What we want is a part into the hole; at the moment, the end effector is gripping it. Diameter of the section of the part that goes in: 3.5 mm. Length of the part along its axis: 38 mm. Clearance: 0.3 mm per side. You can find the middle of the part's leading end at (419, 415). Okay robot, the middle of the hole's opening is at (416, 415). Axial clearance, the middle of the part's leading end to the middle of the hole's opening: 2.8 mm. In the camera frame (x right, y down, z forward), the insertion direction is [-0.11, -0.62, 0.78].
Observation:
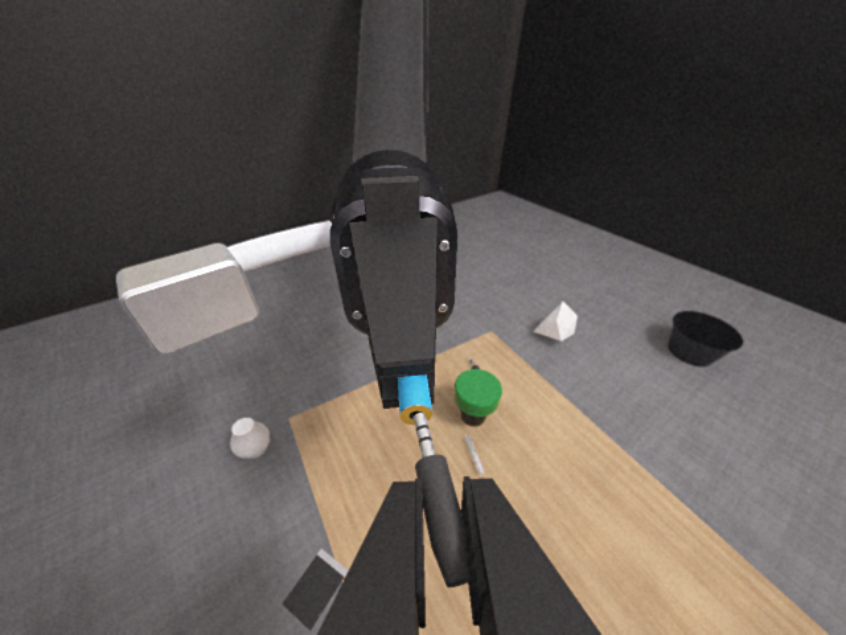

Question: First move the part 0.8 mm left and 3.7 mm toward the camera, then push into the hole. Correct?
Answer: No. That move goes the wrong way. Swing the part's tail end 6° left, pivoting on its tip. Shift the part 0.8 mm left and 3.7 mm away from the camera. Then push it straight in.
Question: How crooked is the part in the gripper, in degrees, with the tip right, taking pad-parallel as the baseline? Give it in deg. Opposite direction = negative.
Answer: -11
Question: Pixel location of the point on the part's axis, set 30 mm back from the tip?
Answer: (448, 534)
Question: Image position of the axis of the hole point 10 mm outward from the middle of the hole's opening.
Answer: (419, 446)
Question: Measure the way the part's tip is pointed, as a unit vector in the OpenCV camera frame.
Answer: [-0.21, -0.62, 0.75]
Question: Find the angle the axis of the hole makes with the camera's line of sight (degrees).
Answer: 55°
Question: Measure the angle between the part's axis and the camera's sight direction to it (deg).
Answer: 57°
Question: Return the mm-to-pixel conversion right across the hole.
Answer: 3.4
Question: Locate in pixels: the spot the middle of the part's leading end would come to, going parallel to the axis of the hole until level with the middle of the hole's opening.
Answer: (418, 407)
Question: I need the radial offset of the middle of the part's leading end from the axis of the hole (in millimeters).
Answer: 3.8 mm
